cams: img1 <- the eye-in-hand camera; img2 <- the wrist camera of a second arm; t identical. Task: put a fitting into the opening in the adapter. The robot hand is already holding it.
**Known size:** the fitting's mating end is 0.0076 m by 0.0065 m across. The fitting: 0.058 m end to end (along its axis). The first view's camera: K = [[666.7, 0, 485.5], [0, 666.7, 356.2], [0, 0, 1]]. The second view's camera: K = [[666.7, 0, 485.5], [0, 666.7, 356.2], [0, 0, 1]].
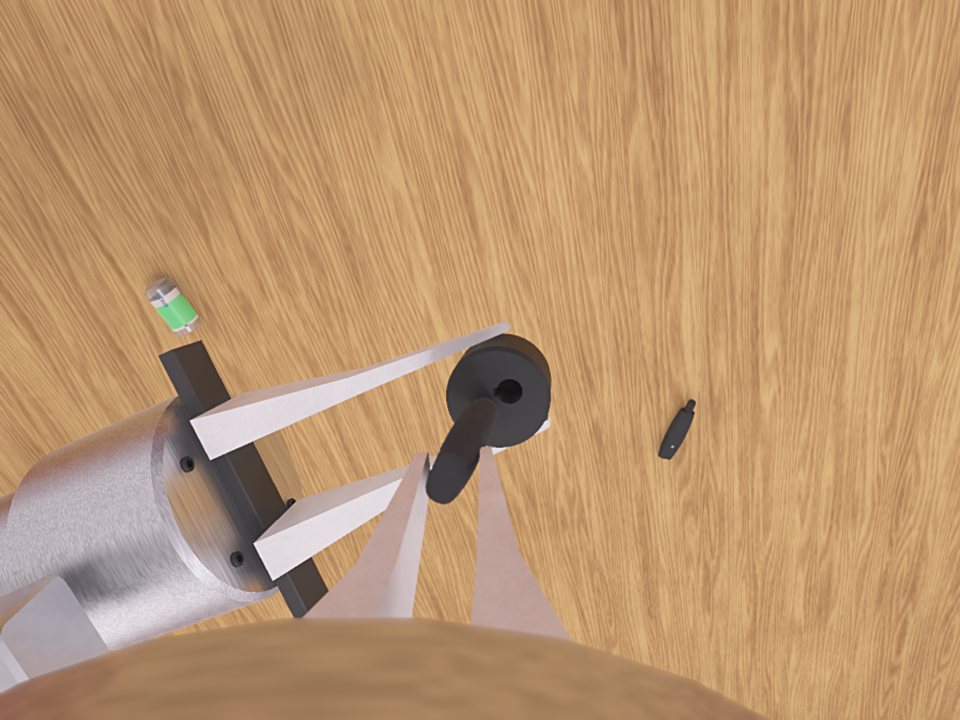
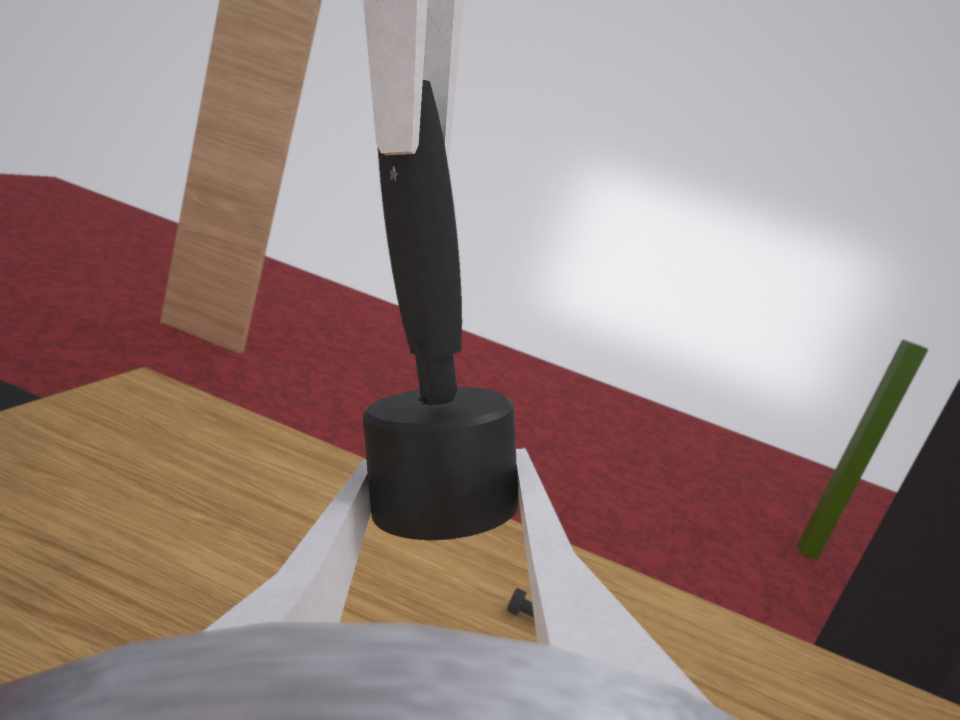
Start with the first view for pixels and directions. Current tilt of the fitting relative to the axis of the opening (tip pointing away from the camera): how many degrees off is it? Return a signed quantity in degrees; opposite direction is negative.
1.5

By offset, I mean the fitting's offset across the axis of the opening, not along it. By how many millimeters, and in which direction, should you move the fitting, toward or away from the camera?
6 mm toward the camera

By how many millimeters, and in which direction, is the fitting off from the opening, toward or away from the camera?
6 mm away from the camera

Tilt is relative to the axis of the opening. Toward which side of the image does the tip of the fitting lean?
Right

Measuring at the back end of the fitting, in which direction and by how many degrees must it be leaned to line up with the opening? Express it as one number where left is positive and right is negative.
-2.7°

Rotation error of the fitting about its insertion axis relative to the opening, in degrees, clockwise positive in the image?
+28.8

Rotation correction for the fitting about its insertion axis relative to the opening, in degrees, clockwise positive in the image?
-28.8
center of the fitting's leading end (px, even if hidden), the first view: (486, 408)
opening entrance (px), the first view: (509, 391)
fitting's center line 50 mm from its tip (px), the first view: (453, 465)
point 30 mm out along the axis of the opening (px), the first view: (501, 423)
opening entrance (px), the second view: (436, 398)
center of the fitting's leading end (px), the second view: (441, 400)
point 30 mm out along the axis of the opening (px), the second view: (425, 252)
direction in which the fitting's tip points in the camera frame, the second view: [0.10, 0.97, 0.20]
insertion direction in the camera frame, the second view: [0.05, 0.98, 0.18]
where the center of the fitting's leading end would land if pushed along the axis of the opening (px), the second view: (442, 407)
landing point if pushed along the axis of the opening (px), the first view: (487, 406)
